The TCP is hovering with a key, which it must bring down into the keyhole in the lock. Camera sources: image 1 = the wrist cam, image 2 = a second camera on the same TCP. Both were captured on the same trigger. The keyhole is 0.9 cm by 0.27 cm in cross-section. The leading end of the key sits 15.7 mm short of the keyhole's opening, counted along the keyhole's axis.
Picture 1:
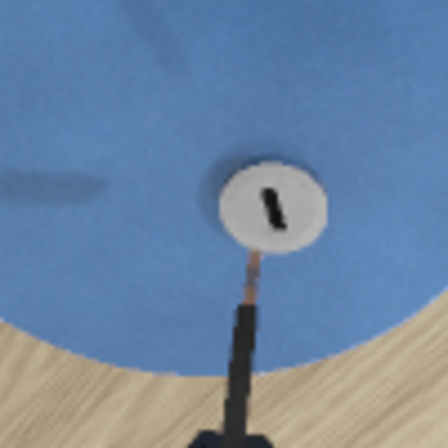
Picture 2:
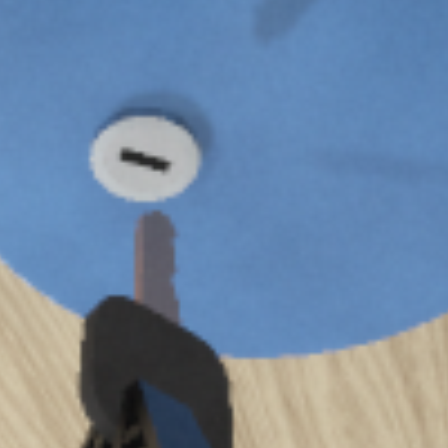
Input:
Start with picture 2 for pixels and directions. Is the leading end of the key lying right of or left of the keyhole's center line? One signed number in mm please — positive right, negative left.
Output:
2.6

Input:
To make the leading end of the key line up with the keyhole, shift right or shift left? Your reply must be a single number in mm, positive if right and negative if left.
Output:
-2.6

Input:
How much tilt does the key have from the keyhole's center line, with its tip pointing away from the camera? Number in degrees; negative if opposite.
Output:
0

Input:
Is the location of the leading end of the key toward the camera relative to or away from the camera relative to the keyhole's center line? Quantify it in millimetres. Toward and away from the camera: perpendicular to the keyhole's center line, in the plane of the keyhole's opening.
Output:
Toward, 0.8 mm

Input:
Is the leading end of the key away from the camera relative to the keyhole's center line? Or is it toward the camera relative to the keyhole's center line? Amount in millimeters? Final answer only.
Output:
Toward, 0.8 mm

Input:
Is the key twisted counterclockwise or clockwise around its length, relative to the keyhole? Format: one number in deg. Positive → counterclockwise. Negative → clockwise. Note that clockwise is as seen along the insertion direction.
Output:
-19

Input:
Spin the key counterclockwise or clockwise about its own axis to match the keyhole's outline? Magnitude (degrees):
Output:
Counterclockwise, 19°
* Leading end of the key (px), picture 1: [254, 255]
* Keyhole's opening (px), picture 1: [273, 209]
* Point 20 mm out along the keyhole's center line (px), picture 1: [266, 280]
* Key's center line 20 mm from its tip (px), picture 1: [245, 336]
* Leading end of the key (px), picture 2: [160, 217]
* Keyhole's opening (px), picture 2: [145, 160]
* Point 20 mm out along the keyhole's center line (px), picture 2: [143, 238]
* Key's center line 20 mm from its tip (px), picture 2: [159, 306]
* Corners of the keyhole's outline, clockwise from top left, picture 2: [122, 147], [172, 161], [166, 173], [117, 159]
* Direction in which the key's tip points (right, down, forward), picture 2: [0.01, -0.74, 0.67]
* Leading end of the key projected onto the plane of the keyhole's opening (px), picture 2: [160, 156]
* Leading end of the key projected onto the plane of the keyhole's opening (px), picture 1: [261, 200]

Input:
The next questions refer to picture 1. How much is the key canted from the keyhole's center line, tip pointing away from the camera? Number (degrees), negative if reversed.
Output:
0

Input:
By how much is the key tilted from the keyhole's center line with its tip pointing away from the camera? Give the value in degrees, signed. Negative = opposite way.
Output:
0
